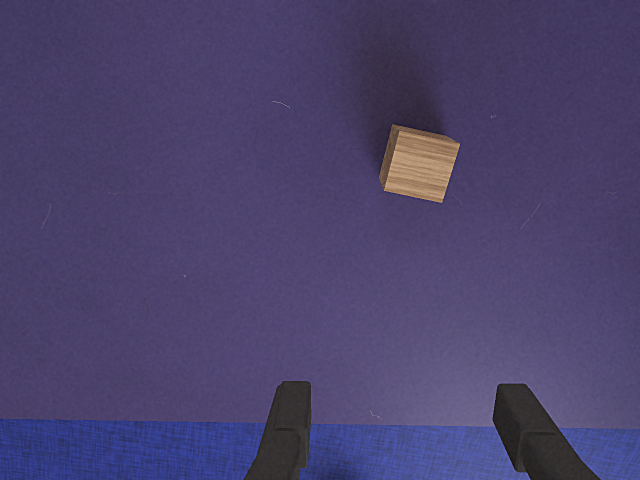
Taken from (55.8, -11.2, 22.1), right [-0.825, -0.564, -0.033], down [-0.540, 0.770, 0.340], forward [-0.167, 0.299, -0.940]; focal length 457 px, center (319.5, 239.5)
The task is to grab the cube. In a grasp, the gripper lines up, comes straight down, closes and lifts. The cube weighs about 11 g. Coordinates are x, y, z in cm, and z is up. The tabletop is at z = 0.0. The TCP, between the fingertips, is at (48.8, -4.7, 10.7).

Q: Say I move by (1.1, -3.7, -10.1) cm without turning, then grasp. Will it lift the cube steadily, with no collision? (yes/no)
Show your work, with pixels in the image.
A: Open fingertips: (346, 199) and (461, 198)
Their height above the table: 0.6 cm
Way in: clear.
The fingers overlap it by 2.0 cm from their tips.
They meet a corner or a slope.
That's too steep for friction to hold.
Answer: no

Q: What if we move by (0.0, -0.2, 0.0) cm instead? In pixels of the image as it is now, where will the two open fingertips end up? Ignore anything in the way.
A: (314, 395) and (498, 397)
